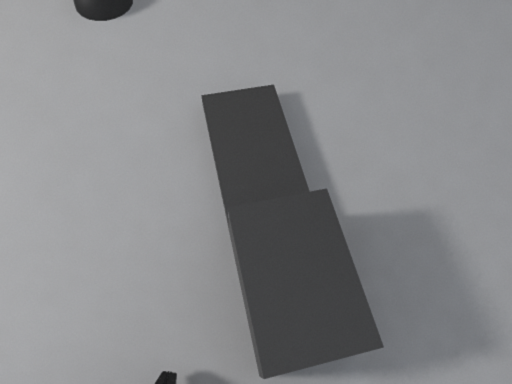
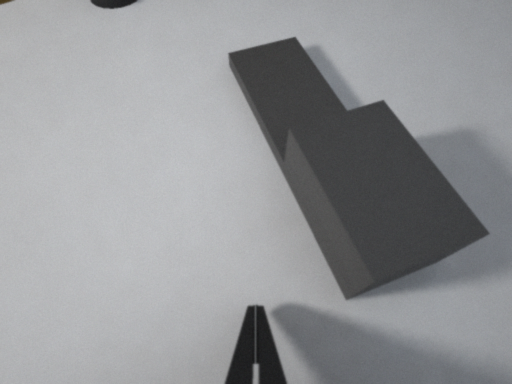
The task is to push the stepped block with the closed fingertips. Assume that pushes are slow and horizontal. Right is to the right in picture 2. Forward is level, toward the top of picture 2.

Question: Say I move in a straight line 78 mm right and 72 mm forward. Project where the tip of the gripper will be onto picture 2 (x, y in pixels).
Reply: (401, 167)

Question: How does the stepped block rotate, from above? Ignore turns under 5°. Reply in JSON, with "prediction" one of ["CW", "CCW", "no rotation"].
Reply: {"prediction": "CCW"}
